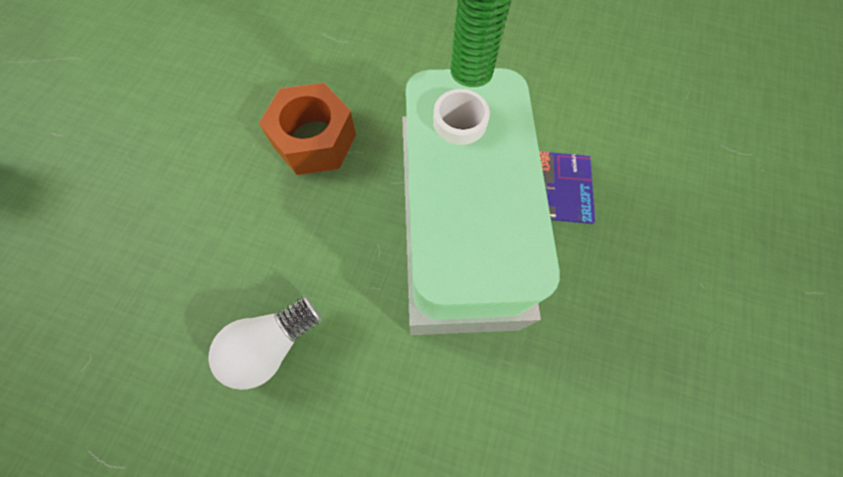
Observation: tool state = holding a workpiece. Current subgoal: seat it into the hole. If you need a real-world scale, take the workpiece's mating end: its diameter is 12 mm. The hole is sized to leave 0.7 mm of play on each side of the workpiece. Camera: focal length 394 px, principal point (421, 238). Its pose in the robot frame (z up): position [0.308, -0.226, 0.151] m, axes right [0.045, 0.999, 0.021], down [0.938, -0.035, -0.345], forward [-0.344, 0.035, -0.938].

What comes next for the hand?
Tilt the workpiece's top 6° towards the camera, pivoting on its leading end. Shift the workpiece 1 mm left and 4 mm towards the camera. Then slide it straight in.

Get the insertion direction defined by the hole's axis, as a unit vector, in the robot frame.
[0.00, 0.00, -1.00]

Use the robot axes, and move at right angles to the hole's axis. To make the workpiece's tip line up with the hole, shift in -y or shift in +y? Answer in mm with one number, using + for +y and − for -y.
-2

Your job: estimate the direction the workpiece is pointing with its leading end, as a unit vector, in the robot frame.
[0.10, -0.01, -0.99]

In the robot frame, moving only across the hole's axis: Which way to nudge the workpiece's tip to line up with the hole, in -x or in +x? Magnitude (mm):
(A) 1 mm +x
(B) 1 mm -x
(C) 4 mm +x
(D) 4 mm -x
C

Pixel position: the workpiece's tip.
(471, 72)

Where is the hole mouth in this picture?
(462, 110)

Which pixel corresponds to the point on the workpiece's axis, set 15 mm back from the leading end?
(480, 20)

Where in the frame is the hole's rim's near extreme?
(458, 129)

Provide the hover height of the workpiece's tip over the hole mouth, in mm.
10 mm

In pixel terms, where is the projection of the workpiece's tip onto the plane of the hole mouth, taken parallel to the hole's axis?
(466, 98)

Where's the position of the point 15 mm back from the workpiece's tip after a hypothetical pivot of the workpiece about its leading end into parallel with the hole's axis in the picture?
(480, 25)
